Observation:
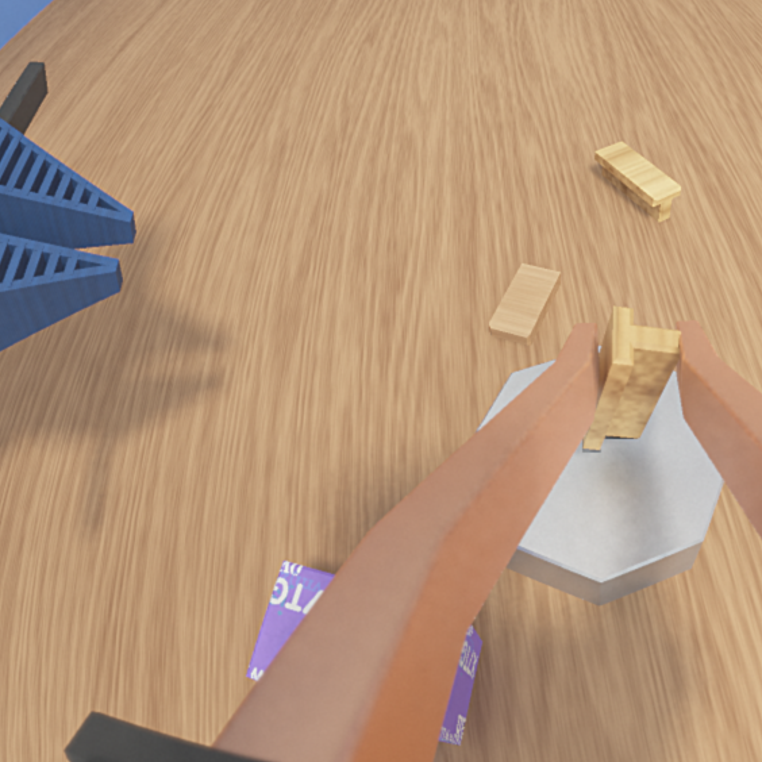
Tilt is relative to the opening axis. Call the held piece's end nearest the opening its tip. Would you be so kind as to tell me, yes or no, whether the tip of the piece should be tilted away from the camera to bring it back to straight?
No
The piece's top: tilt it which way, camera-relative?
Away from the camera.
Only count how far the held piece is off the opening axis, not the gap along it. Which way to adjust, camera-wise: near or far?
Far.
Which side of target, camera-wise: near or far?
Near.
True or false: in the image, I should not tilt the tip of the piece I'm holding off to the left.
True
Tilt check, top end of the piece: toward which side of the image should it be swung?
Left
